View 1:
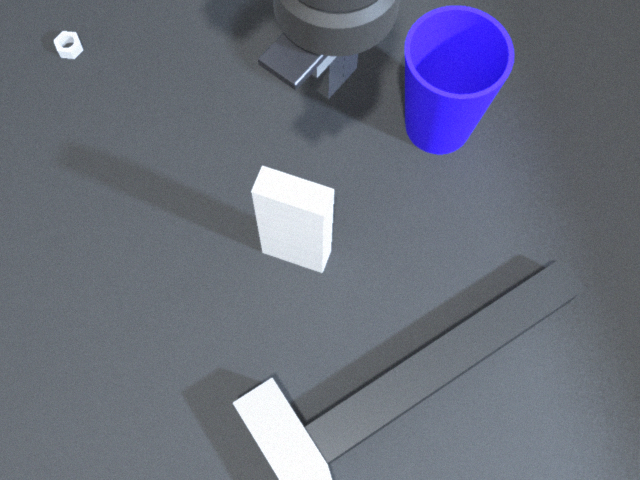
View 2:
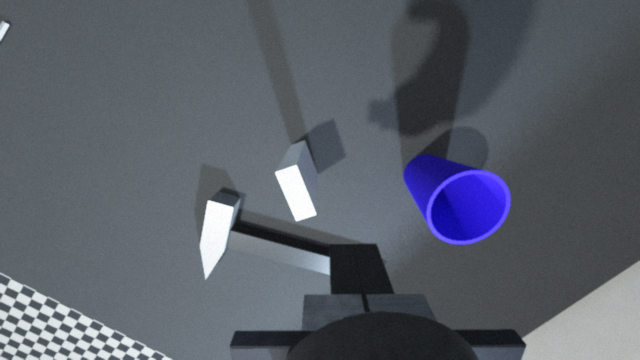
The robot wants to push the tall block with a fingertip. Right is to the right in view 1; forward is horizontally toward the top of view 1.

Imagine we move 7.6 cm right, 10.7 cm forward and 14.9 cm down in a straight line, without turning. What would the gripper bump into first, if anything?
The cup
